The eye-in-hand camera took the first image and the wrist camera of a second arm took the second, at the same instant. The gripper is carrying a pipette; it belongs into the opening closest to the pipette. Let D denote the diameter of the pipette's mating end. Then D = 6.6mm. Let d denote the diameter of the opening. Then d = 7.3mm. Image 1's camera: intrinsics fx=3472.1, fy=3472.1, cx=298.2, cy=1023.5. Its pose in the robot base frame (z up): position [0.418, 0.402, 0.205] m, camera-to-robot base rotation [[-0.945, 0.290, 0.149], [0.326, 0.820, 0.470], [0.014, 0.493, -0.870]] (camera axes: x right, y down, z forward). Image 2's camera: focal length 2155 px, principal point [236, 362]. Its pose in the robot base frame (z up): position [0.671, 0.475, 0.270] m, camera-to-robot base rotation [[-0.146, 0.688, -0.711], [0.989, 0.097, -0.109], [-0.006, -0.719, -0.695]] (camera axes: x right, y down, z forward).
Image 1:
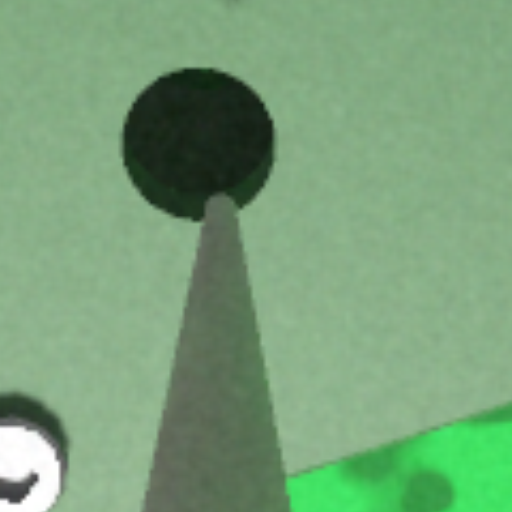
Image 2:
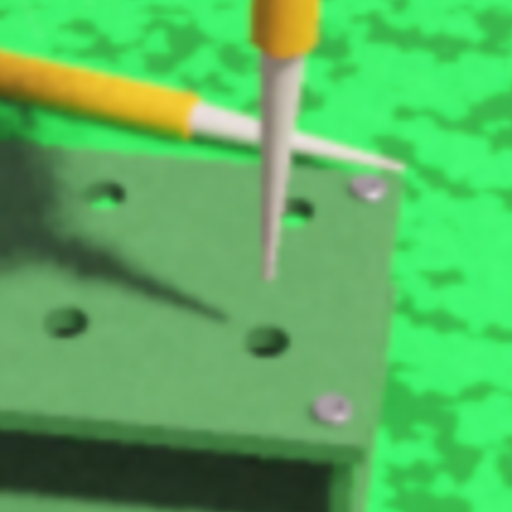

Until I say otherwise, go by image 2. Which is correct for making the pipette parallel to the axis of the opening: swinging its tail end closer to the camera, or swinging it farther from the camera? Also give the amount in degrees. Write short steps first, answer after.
Leading end at [267, 278]
30 mm back along its center line: [277, 120]
If it were straight, that would be at [268, 117]
The difference has a component of 2.7 px closer to the camera
At about 4.4 px/mm, that's 2.7 / 4.4 = 0.6 mm
Its tail end leans asin(0.6 / 30) = 1° that way, so its leading end points farther from the camera
=> 1° farther

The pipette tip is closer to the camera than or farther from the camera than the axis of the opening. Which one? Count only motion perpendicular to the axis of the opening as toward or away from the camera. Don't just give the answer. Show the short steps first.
Image 2: leading end at [267, 278], opening at [266, 341]
Image 1: leading end at [220, 208], opening at [198, 145]
Let g be the gap along the axis, d the offset away from image 2's camera, and s the offset to the right in image 2
s ≈ 0.1 mm
In image 2 it looks 9.5 mm out along the axis: 0.73 g + 0.69 d = 9.5
In image 1 it looks 1.1 mm across the axis (right is positive): 0.87 d + 0.49 s = 1.1
Solving: g = 11.9 mm, d = 1.2 mm
=> Farther

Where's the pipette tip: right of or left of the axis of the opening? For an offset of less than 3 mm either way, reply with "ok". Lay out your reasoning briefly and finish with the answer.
Leading end at [267, 278], opening at [266, 341]
Gap along the axis ≈ 11.9 mm
Pushed straight in, it lands at [266, 336]
Its miss has a component of 0.5 px right
Scale that way ≈ 6.55 px/mm
Offset = 0.5 / 6.55 = 0.1 mm
=> ok

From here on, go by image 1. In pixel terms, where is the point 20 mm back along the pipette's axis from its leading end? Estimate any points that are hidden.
[218, 380]

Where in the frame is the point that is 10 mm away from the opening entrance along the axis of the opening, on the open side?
[196, 206]

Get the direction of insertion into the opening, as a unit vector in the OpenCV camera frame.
[-0.01, -0.49, 0.87]

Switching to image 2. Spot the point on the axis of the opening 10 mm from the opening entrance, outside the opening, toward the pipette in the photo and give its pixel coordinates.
[266, 293]

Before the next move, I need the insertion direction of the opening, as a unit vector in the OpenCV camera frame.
[0.01, 0.72, 0.69]

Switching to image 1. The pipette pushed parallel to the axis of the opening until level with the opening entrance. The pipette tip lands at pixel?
[222, 134]
